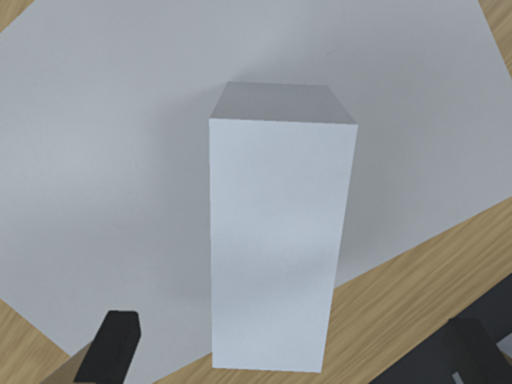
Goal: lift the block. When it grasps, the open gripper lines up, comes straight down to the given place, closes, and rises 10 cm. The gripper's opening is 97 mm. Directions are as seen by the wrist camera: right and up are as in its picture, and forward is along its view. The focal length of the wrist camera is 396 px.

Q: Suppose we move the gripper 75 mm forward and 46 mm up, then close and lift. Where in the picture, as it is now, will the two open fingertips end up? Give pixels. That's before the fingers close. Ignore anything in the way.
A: (182, 185) and (373, 189)

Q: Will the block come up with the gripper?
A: Yes

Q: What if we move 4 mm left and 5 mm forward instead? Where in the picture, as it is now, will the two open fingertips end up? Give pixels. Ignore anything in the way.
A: (132, 318) and (424, 325)
